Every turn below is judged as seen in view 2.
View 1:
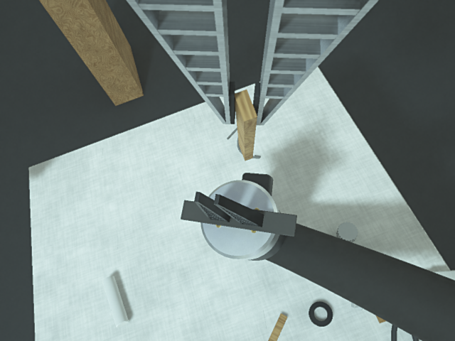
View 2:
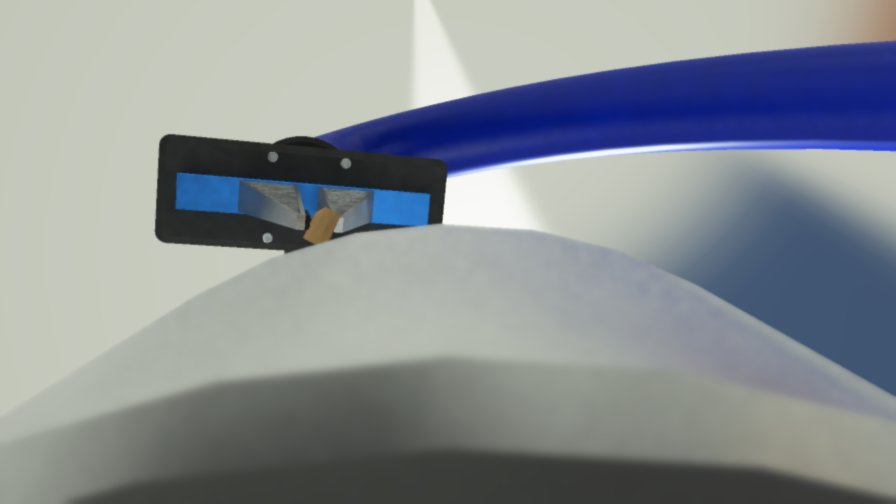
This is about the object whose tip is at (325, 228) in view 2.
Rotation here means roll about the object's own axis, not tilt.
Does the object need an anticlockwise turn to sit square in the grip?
Yes
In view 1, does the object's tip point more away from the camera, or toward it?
Away
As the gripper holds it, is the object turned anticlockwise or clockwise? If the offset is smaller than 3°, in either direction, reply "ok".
Clockwise
